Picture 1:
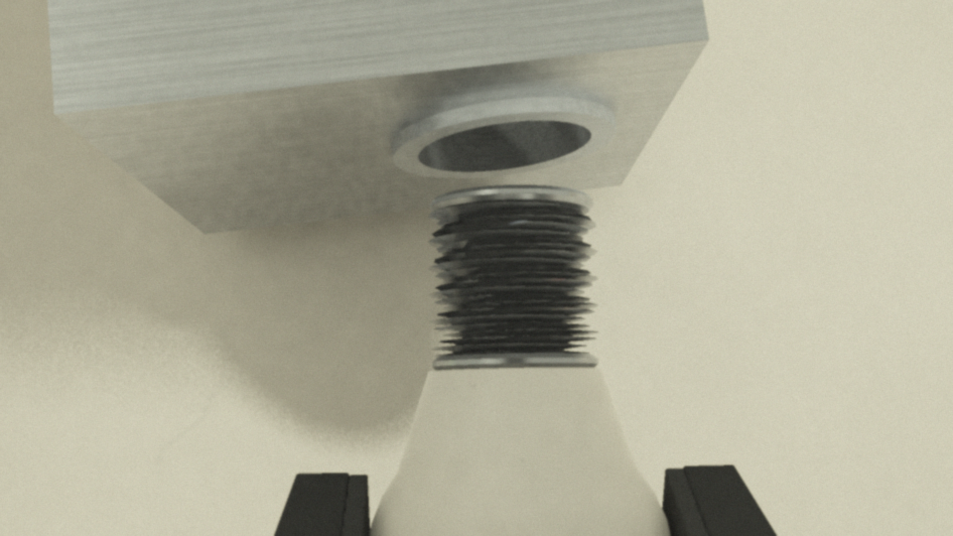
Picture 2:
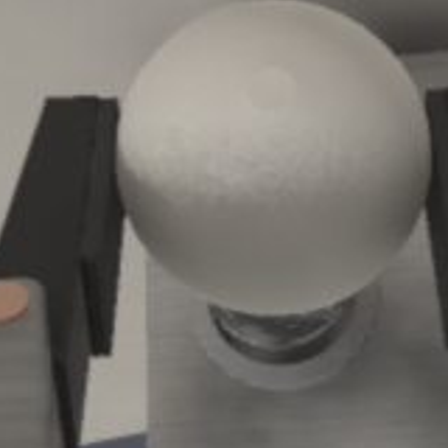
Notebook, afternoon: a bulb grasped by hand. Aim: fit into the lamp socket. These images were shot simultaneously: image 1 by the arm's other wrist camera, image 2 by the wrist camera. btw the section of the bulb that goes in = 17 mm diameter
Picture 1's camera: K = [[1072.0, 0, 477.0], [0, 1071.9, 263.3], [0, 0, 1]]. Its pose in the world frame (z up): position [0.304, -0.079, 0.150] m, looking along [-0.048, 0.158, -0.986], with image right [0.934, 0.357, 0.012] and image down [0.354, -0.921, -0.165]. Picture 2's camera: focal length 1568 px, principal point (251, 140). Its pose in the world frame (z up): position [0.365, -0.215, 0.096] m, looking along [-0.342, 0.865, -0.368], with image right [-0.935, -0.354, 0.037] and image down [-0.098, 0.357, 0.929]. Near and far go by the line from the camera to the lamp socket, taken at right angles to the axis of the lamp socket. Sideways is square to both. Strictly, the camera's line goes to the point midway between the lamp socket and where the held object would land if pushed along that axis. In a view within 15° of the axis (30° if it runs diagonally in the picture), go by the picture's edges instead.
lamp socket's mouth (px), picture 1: (504, 148)
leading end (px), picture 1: (511, 199)
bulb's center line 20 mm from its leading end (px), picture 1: (515, 401)
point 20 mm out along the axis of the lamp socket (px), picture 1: (530, 344)
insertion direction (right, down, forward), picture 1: [-0.12, -0.98, 0.16]
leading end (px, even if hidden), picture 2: (276, 280)
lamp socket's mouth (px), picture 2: (281, 291)
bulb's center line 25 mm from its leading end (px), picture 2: (274, 199)
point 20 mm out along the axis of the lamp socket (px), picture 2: (261, 240)
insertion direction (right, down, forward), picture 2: [0.12, 0.36, 0.92]
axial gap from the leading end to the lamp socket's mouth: 5.4 mm
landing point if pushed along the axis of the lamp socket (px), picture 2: (281, 293)
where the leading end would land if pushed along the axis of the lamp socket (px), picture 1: (504, 147)
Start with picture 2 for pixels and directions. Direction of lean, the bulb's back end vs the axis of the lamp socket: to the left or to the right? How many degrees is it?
6 degrees right
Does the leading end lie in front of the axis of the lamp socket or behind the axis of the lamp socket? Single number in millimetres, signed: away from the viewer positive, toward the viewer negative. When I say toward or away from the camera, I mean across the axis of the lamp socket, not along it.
-0.2
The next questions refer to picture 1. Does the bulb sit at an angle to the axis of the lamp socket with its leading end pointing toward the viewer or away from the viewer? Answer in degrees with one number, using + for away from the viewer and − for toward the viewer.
-2
